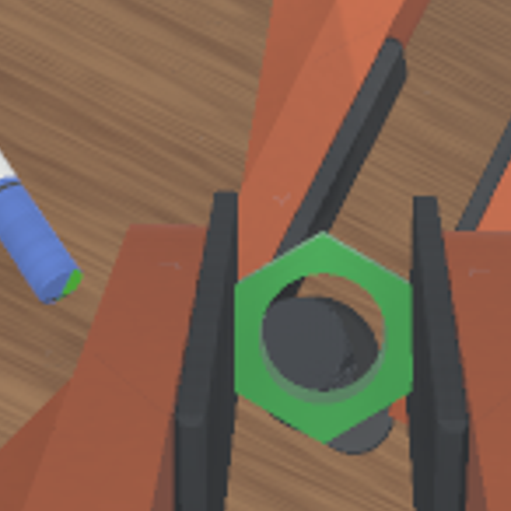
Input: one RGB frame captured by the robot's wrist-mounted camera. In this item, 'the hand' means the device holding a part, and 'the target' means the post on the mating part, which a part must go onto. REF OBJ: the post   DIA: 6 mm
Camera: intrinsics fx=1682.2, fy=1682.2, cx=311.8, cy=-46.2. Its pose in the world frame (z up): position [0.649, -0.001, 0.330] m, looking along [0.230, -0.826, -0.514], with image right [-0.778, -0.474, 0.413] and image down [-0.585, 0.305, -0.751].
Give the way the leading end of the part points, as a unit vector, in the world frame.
[0.15, -0.79, -0.60]

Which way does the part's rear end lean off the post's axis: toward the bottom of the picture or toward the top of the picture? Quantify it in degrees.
down, 10 degrees

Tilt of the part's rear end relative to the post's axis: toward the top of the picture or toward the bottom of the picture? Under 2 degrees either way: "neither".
down

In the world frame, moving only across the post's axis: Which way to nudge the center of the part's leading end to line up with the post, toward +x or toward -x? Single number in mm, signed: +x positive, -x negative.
1.3

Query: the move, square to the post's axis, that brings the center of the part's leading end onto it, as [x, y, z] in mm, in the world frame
[1.3, 0.9, -1.0]

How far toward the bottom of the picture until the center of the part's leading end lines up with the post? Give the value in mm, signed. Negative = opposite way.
0.3

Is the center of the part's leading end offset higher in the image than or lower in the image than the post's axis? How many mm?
higher, 0.3 mm

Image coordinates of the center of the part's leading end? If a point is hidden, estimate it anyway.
(323, 329)

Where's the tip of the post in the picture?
(298, 344)

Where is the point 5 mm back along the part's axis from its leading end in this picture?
(323, 338)

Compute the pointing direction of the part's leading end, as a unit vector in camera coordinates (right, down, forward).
[0.01, 0.12, 0.99]

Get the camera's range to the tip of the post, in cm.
10.6 cm

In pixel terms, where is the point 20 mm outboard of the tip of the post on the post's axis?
(273, 312)

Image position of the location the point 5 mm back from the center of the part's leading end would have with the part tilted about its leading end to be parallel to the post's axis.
(318, 321)

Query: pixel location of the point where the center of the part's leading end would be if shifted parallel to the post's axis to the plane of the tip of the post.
(329, 339)
